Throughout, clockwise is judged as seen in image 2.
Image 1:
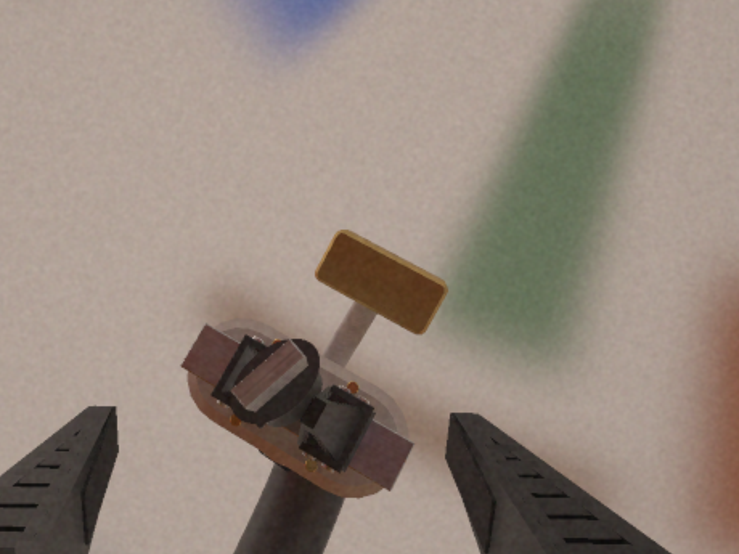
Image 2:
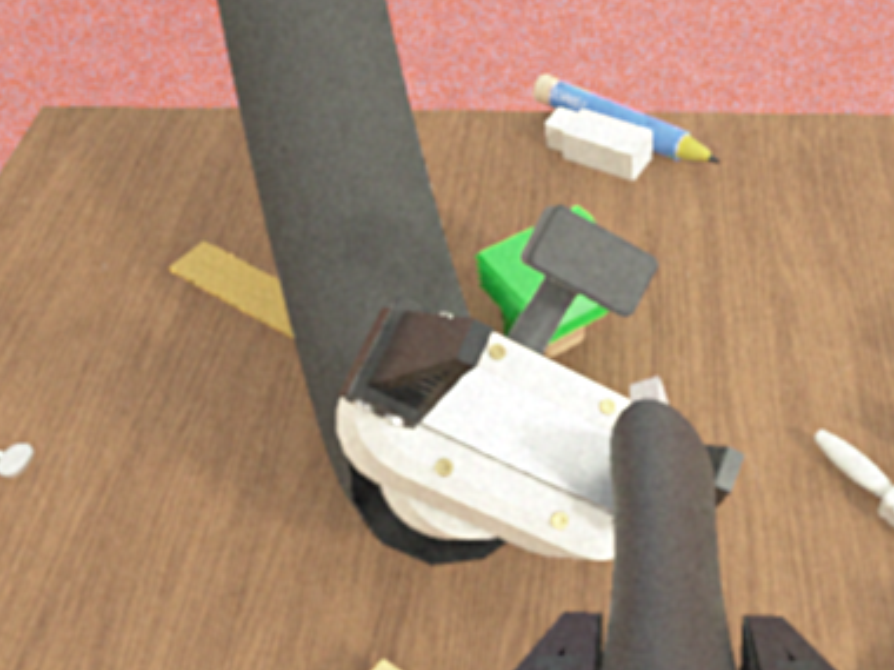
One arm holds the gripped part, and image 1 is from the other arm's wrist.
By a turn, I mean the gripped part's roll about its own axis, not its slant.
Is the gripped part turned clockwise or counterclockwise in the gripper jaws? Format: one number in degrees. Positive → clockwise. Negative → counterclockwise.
-19.7
